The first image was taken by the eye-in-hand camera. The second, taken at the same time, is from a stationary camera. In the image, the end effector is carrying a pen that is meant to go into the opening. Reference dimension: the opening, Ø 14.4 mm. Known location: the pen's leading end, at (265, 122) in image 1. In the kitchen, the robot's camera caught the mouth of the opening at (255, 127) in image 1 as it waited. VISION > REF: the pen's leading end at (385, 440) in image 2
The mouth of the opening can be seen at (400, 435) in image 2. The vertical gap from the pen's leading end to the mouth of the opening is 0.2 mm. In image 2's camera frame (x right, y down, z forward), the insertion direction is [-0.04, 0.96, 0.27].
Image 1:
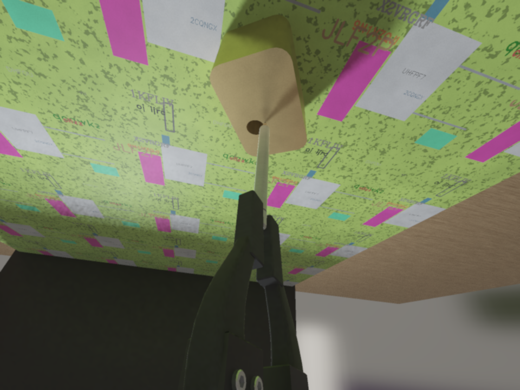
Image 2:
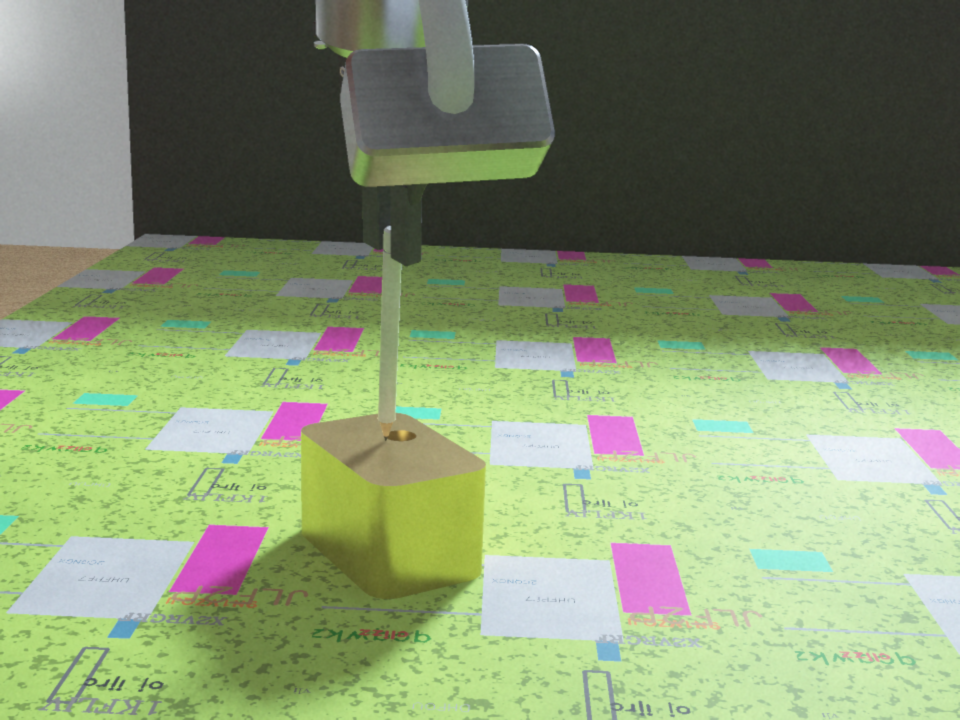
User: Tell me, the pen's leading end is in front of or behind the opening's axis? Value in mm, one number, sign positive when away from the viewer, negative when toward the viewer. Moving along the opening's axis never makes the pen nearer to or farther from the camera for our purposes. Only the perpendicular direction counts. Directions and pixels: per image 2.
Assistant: -6.8
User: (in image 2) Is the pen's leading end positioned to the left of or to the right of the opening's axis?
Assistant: left
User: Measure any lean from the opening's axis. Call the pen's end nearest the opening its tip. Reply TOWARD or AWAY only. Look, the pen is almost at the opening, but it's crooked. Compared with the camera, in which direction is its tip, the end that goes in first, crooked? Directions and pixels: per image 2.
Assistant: AWAY
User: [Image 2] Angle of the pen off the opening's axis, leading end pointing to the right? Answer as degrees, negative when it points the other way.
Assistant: -1
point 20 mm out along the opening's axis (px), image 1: (253, 145)
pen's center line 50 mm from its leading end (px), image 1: (262, 163)
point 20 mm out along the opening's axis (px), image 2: (401, 392)
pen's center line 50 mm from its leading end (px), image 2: (389, 335)
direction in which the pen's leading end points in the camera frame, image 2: [-0.06, 0.91, 0.42]
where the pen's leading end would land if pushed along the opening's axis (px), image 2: (385, 440)
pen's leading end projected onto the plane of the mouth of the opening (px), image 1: (265, 122)
